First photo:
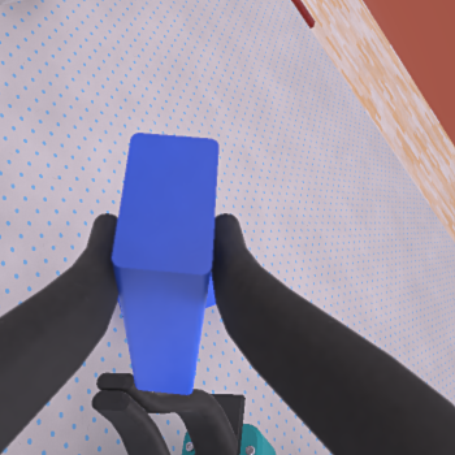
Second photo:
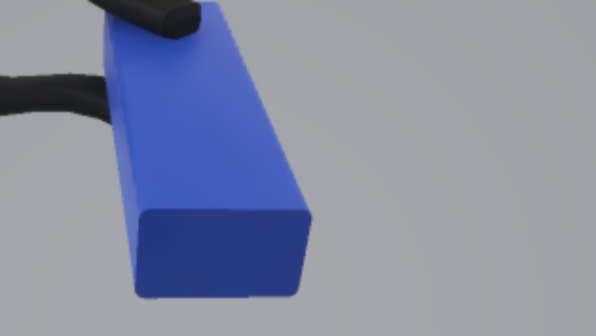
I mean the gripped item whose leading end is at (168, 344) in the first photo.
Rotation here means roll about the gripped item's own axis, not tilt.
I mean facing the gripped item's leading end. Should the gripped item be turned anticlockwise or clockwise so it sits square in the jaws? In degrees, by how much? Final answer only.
6 deg clockwise
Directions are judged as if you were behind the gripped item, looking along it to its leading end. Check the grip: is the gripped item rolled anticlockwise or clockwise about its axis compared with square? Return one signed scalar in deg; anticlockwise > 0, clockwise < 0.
-6
